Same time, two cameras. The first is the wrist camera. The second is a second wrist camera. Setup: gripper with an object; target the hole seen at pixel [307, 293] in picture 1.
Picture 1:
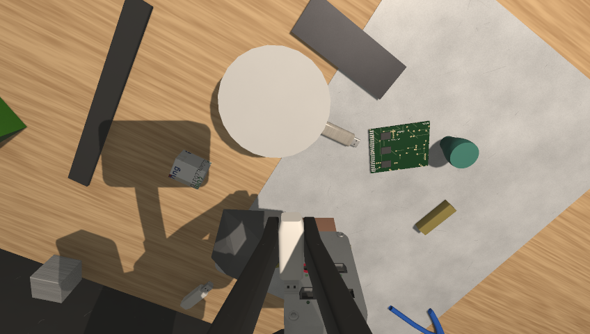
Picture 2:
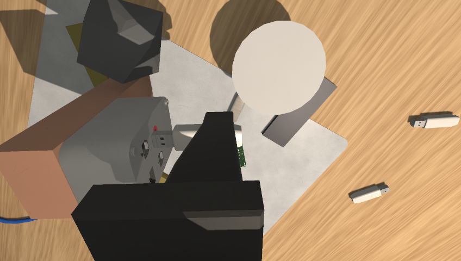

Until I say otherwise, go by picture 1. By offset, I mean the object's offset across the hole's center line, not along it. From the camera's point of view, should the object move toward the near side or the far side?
Toward the far side.

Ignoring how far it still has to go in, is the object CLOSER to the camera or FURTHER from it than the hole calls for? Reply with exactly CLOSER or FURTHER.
CLOSER

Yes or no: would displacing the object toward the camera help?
No

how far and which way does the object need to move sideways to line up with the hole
9.3 mm right

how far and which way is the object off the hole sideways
9.3 mm left

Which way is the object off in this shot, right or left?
It's off to the left.
